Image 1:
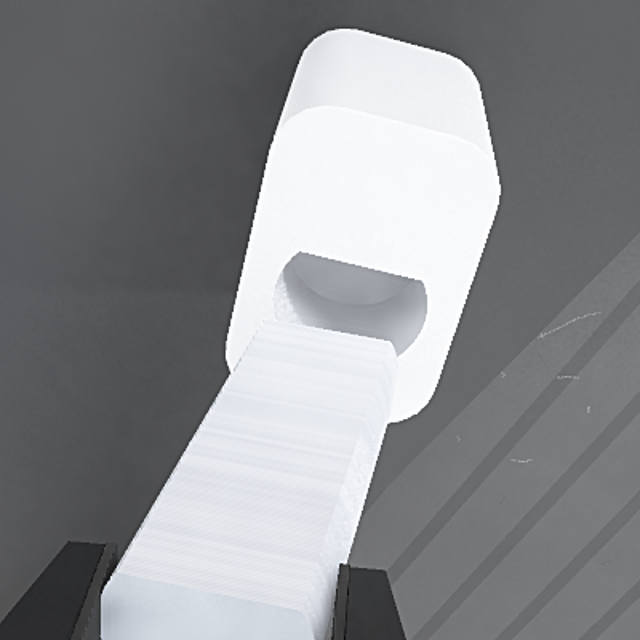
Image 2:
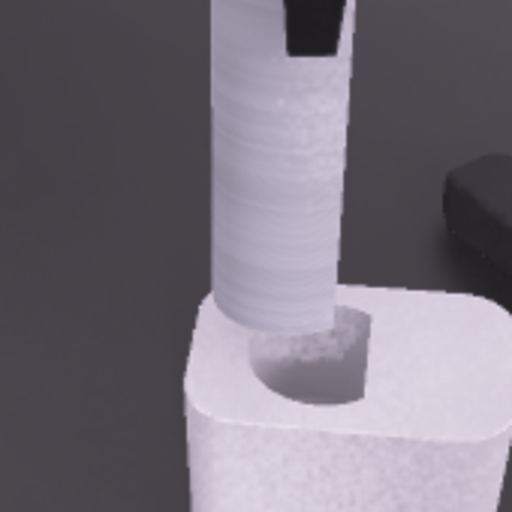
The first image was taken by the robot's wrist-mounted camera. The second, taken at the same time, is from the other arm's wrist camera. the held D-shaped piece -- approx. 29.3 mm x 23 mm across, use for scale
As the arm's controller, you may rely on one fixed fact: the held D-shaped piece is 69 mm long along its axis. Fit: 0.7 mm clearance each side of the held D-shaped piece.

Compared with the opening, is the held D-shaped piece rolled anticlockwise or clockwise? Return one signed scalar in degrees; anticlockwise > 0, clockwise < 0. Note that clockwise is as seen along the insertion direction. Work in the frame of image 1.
8.3
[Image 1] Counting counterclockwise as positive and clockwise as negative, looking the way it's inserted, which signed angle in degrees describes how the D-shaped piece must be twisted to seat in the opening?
-8.3°
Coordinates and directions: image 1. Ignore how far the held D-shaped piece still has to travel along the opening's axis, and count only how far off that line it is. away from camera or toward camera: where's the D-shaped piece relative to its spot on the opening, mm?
away from camera, 7.4 mm
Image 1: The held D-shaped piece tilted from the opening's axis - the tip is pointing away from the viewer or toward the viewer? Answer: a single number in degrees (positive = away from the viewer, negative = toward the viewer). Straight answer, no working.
1.3
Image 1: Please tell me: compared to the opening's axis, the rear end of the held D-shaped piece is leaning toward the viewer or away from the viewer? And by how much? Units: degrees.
1.3 deg toward
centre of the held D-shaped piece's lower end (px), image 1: (323, 367)
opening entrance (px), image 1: (350, 305)
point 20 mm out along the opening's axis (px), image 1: (345, 360)
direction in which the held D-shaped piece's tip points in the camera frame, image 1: [0.15, -0.41, 0.90]
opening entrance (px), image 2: (323, 352)
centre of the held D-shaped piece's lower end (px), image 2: (287, 294)
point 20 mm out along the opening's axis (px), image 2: (327, 273)
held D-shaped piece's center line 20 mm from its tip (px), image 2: (290, 200)
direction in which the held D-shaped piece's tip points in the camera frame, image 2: [-0.02, 0.72, 0.69]
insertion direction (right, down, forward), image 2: [0.00, 0.61, 0.79]
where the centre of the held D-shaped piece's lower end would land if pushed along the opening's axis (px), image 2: (286, 340)
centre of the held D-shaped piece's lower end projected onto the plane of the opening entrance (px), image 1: (328, 334)
